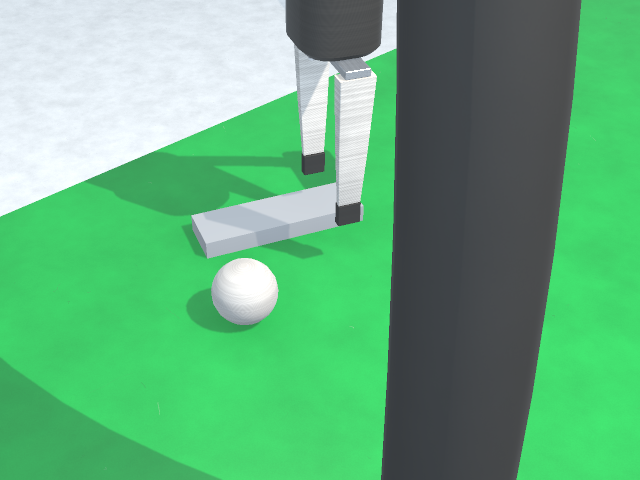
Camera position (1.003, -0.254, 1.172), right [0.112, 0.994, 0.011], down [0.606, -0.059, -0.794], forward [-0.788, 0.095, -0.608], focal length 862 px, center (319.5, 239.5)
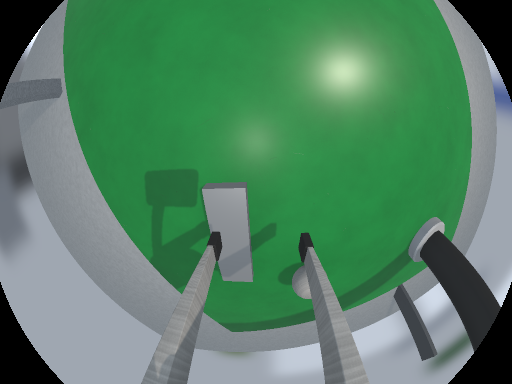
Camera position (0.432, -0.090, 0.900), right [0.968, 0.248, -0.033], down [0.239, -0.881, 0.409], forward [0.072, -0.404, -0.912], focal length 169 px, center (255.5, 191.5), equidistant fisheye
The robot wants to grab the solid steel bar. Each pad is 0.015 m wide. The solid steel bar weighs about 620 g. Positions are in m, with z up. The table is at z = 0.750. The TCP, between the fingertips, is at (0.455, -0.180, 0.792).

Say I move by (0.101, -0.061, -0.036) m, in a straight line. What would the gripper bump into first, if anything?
The ball

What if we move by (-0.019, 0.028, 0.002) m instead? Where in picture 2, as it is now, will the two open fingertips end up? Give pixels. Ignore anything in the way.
(201, 207) and (289, 209)

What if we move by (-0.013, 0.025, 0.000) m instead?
(209, 212) and (296, 213)

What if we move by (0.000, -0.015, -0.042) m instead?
(227, 225) and (287, 226)

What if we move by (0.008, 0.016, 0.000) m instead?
(233, 227) and (315, 227)
